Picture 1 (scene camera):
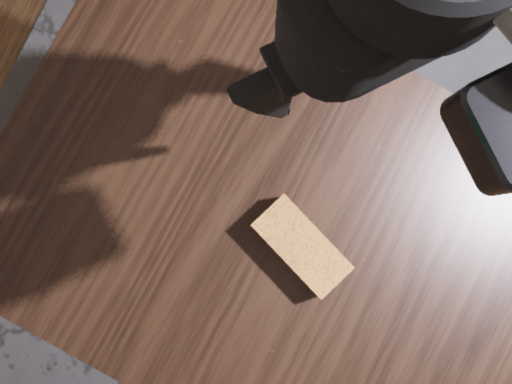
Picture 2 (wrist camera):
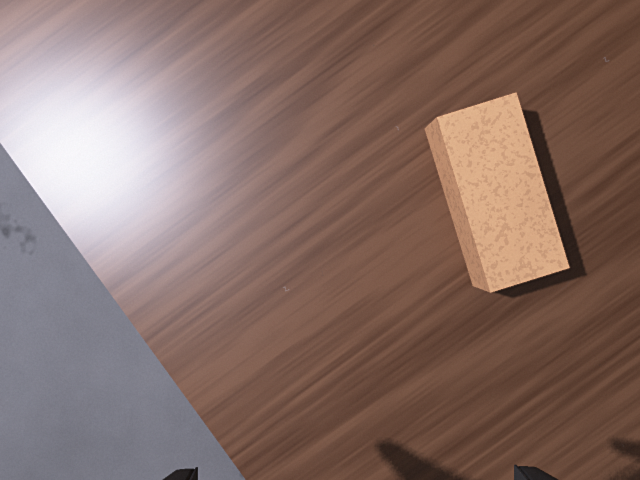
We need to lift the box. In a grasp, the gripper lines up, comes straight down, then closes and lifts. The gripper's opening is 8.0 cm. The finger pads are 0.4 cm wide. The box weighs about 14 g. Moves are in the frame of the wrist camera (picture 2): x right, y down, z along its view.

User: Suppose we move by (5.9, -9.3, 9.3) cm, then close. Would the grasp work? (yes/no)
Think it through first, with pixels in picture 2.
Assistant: Open fingertips: (388, 157) and (583, 156)
Their height above the table: 0.9 cm
Way in: clear.
The fingers overlap it by 1.7 cm from their tips.
Width at the pads: 3.3 cm
Once gripped, the pads press on it about 15° from head-on.
Weight: about 14 g
Center of mass: (493, 194), 1.6 cm horizontally from the middle of where it's gripped
The pads can hold that.
Answer: yes
